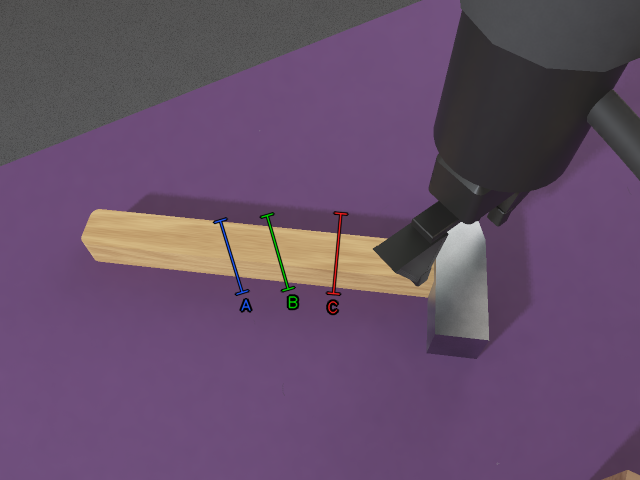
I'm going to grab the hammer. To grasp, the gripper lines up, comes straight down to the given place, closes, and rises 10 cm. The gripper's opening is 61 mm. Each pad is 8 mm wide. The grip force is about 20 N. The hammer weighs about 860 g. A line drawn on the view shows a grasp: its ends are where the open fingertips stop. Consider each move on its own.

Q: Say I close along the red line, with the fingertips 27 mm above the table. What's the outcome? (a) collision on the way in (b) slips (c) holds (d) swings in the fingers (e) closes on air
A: e

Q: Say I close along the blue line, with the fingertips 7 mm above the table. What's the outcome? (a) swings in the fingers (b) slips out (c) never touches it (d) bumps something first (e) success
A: a
